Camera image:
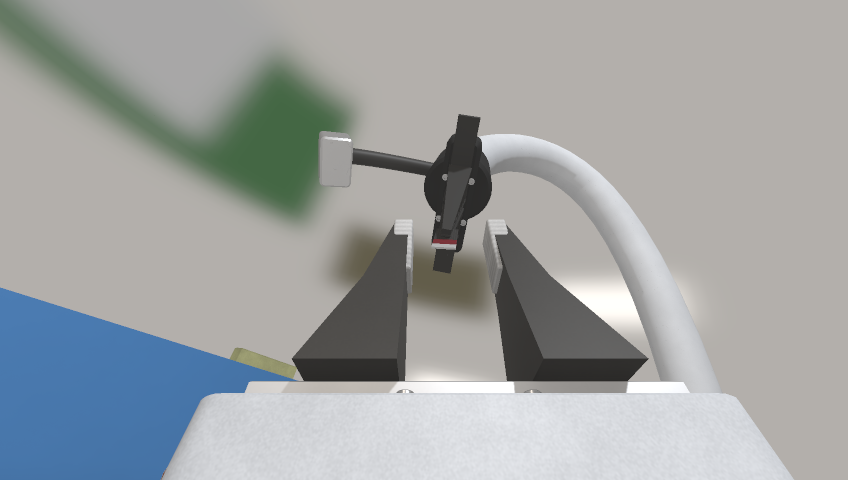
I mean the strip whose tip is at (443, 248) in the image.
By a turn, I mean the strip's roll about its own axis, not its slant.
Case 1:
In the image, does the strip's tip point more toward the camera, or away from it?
Toward
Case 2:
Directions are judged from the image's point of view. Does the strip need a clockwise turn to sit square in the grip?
Yes
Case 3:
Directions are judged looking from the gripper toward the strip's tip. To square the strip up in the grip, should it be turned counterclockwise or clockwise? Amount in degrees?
Counterclockwise, 8°
